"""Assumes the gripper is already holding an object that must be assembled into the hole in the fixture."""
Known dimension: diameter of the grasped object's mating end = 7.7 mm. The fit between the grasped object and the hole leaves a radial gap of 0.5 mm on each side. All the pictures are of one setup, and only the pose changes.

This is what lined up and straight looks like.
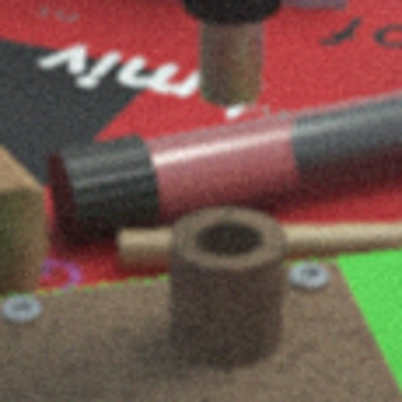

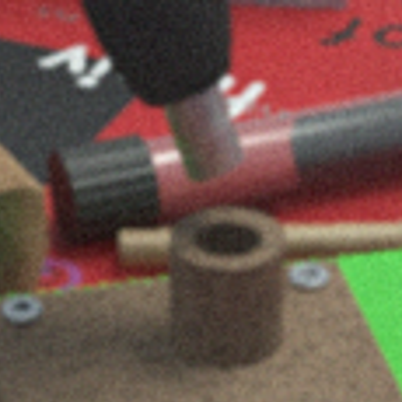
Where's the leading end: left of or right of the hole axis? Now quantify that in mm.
left, 2 mm
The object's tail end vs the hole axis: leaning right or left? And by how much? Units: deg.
left, 20°
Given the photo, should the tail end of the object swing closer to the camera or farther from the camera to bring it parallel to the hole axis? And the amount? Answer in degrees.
closer, 8°
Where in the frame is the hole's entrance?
(227, 238)
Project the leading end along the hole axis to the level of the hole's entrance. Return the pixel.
(215, 222)

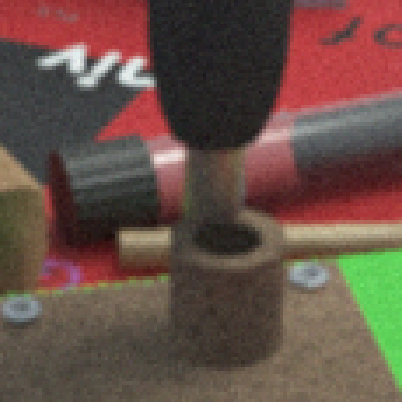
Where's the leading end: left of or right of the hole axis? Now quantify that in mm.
left, 2 mm
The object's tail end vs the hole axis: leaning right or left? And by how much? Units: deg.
right, 1°
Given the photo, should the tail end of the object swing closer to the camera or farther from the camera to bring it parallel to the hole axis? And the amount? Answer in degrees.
closer, 1°
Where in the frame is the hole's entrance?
(227, 238)
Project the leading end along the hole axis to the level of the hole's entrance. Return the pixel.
(212, 222)

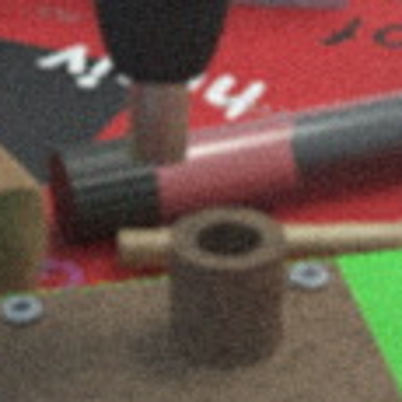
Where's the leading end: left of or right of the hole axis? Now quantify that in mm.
left, 9 mm
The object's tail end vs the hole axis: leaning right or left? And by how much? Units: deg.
right, 2°
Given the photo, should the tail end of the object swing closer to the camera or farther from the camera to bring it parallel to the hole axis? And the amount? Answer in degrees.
closer, 6°
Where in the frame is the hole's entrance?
(227, 238)
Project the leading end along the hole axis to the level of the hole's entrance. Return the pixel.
(157, 223)

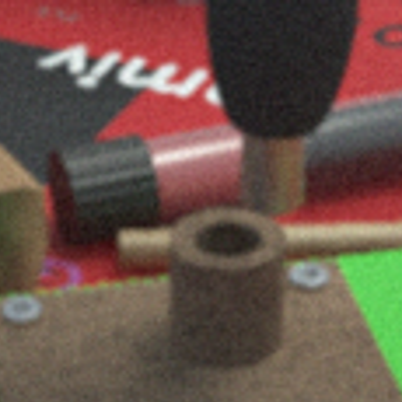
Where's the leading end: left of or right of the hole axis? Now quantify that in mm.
right, 5 mm
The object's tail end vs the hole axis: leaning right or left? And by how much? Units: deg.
right, 1°
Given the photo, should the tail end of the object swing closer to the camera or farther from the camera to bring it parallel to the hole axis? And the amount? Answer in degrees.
farther, 1°
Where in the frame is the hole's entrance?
(227, 238)
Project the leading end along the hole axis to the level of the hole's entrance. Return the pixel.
(268, 271)

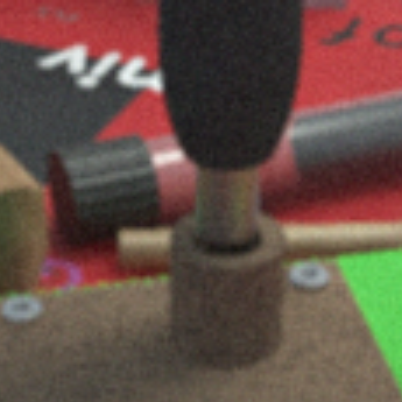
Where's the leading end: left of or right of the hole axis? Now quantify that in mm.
0 mm
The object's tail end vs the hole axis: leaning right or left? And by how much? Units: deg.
0°
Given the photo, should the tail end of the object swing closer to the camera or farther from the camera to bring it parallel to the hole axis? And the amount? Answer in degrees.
0°
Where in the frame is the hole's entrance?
(227, 238)
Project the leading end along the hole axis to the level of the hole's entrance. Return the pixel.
(226, 239)

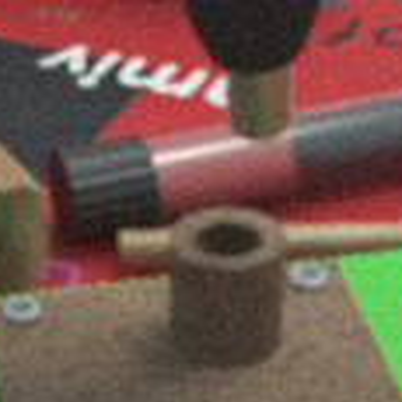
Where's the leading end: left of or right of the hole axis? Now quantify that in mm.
right, 4 mm
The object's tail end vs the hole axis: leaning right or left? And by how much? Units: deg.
left, 5°
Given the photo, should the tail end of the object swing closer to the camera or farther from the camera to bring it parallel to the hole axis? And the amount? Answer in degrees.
farther, 11°
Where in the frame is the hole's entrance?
(227, 238)
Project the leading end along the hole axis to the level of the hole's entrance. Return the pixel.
(257, 254)

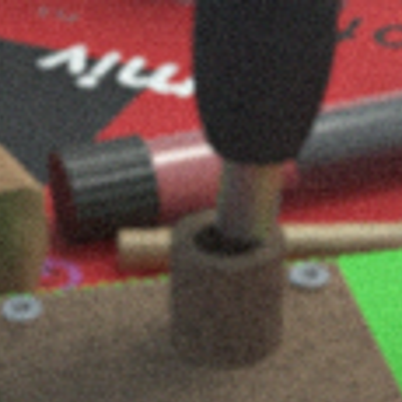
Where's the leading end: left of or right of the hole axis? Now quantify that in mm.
right, 2 mm
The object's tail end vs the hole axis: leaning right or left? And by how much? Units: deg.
right, 4°
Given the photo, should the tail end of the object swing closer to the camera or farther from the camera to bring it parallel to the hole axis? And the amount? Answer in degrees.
closer, 2°
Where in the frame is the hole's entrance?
(227, 238)
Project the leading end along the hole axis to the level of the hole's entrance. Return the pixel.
(245, 237)
